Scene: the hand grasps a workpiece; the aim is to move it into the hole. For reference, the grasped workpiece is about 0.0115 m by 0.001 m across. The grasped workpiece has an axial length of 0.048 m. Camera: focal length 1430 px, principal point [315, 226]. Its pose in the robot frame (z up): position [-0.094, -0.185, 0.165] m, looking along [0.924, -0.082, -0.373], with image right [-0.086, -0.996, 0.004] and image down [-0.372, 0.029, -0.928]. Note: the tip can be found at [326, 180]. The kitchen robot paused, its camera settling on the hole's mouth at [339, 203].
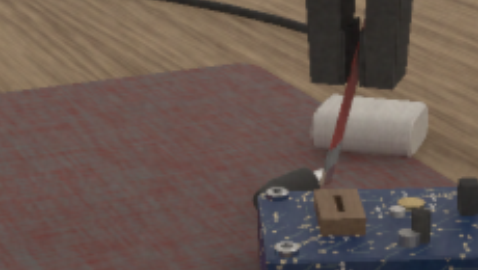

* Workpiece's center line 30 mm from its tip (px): [354, 74]
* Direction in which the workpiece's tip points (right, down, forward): [-0.24, 0.91, 0.35]
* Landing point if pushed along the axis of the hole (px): [326, 215]
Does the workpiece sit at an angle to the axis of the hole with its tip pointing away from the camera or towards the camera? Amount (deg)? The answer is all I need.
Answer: Towards, 1°
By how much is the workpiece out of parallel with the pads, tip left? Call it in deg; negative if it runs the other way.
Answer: 13
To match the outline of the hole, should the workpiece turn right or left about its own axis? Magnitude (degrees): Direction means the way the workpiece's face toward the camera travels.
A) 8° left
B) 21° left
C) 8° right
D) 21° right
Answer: D
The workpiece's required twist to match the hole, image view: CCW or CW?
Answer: CCW
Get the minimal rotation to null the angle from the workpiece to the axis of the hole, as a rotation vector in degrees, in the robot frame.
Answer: [-14, 0, 0]
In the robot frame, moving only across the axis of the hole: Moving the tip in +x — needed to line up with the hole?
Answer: Yes
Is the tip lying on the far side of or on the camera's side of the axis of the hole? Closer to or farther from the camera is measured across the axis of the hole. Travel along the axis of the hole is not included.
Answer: Camera's side
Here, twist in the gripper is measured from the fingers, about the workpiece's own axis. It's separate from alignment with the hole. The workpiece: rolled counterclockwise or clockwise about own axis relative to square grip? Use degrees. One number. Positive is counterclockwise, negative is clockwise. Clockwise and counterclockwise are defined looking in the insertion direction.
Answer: 1
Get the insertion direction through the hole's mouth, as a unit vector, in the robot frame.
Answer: [0.00, 0.00, -1.00]
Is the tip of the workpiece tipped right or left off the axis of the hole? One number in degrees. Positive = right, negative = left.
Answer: -14
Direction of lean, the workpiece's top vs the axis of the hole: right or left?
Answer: Right
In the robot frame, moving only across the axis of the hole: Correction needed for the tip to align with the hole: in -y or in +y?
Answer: -y
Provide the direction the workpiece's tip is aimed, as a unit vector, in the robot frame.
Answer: [0.01, 0.24, -0.97]
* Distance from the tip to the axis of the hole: 9.5 mm
